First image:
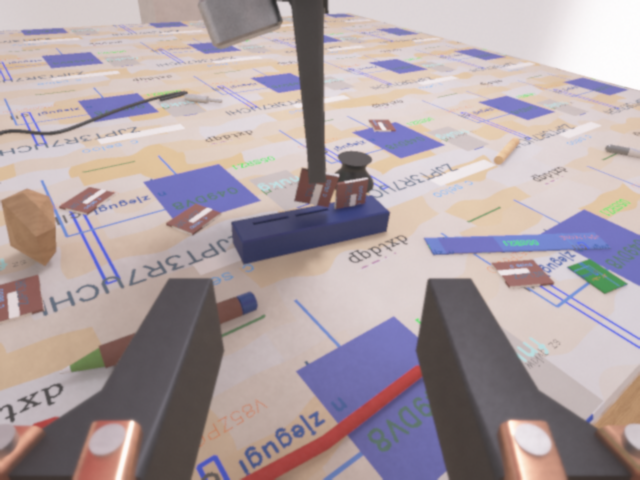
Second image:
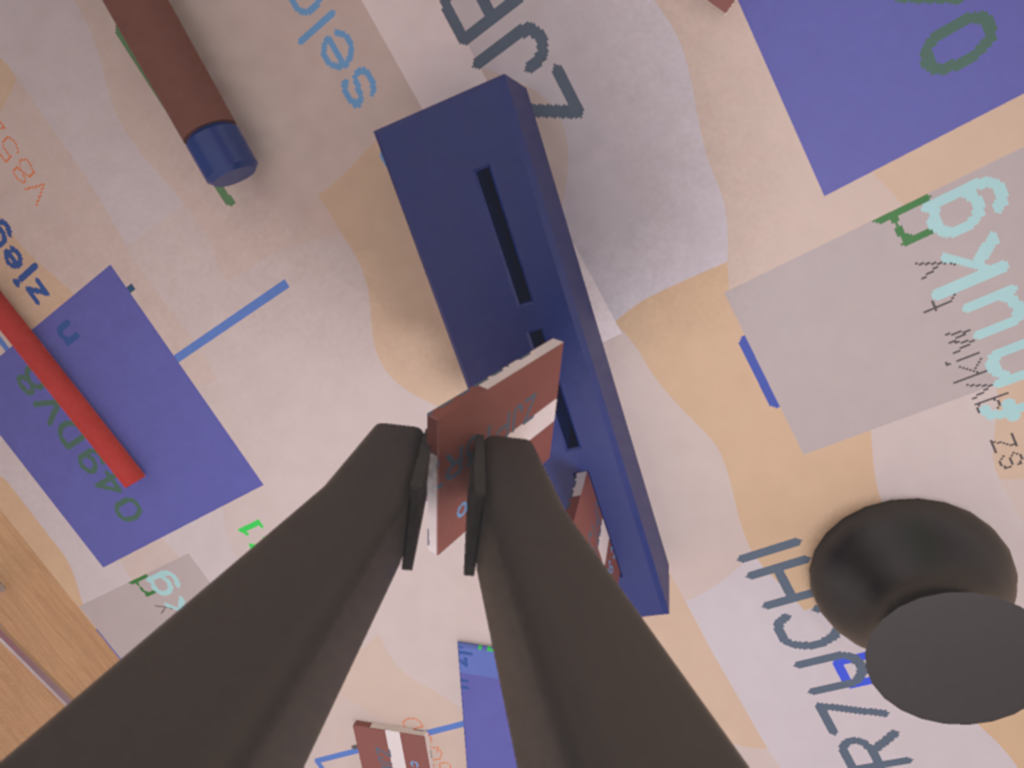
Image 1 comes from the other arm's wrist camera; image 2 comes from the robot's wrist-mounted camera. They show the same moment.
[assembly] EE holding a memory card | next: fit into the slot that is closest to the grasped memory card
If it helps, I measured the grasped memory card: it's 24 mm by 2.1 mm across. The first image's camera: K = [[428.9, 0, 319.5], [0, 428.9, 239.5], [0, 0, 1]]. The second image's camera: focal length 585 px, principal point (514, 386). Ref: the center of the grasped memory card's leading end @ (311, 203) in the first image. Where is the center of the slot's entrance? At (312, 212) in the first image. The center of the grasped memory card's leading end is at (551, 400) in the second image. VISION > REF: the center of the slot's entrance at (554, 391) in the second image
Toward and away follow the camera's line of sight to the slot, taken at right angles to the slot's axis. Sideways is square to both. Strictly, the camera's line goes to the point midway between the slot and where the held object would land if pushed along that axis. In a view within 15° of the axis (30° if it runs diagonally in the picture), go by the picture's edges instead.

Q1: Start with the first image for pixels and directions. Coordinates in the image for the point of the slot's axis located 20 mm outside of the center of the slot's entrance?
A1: (313, 186)

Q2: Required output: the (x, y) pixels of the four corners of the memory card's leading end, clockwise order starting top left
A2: (294, 199), (328, 205), (328, 207), (293, 201)

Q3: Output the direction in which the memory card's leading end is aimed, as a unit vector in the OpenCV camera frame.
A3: [-0.19, 0.54, 0.82]

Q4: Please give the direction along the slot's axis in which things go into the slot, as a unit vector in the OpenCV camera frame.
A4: [-0.06, 0.81, 0.59]

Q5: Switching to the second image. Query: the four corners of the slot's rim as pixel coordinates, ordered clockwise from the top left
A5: (528, 333), (540, 329), (579, 447), (567, 449)

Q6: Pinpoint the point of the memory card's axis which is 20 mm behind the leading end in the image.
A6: (484, 450)

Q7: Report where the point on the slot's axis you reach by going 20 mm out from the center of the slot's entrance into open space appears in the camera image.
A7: (532, 433)

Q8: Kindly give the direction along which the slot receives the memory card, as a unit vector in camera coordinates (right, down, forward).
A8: [0.23, -0.33, 0.92]

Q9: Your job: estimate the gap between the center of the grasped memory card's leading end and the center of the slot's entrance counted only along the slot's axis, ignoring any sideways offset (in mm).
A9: 7

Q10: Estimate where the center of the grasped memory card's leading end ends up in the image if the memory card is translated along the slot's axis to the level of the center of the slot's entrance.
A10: (557, 388)

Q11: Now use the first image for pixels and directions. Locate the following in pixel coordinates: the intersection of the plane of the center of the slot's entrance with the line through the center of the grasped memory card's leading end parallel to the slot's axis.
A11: (310, 211)

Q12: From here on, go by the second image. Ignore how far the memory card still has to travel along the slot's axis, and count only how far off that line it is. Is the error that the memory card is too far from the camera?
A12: No

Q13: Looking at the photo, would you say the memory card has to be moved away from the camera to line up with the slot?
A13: Yes

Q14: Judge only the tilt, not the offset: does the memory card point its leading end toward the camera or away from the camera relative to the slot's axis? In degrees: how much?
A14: 14.3 degrees toward

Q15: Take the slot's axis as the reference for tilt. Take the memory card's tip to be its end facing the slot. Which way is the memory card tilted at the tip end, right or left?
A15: Right

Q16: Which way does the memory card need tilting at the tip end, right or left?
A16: Left

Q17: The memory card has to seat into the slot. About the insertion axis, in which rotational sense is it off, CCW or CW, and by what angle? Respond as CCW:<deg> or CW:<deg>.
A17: CW:26.6

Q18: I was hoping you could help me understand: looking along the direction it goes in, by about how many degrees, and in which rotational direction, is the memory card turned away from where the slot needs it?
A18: 26.6° clockwise

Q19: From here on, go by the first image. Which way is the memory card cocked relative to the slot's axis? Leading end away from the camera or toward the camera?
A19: Away
